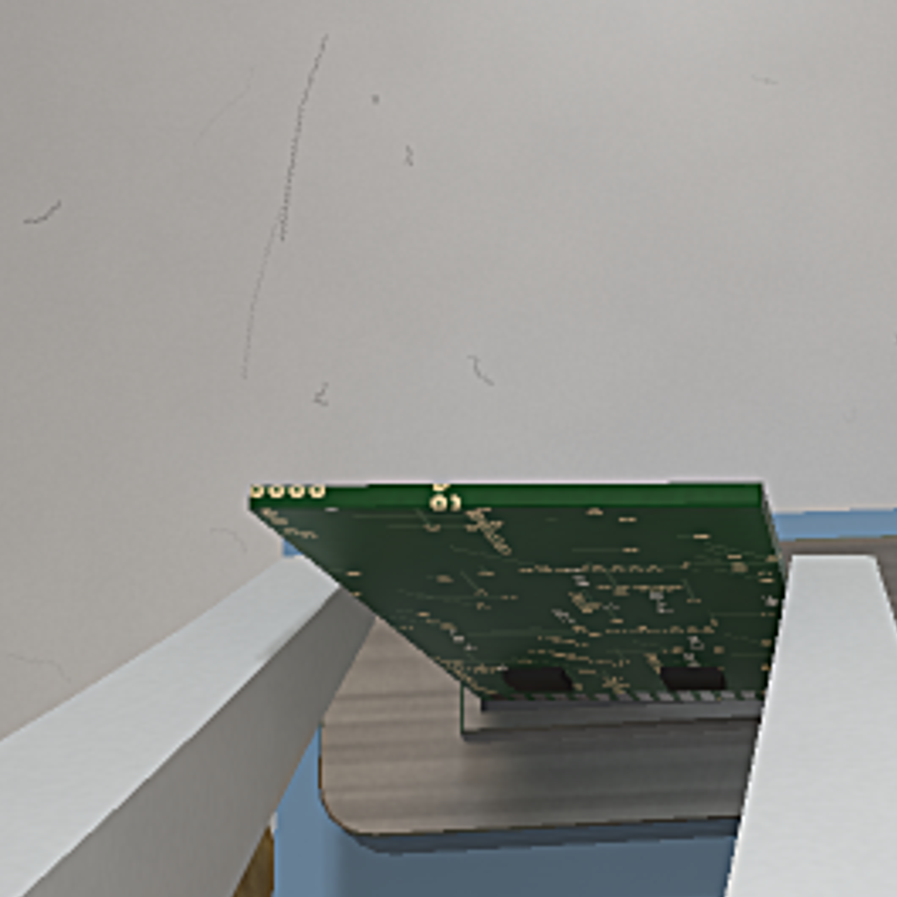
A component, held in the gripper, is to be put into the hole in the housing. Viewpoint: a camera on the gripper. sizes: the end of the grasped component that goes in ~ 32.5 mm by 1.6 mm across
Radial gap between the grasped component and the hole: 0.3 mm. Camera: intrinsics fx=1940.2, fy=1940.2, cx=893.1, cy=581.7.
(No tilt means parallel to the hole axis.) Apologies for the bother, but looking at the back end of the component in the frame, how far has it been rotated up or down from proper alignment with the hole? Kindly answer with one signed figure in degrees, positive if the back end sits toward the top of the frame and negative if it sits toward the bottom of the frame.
-3°
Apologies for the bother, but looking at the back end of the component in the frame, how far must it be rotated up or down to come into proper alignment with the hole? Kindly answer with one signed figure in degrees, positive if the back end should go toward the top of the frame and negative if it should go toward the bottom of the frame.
+3°
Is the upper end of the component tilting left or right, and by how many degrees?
Left, 5 degrees
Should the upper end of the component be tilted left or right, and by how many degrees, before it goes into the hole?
Right, 5 degrees
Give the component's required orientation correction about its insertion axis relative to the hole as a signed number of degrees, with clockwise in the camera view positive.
-4°
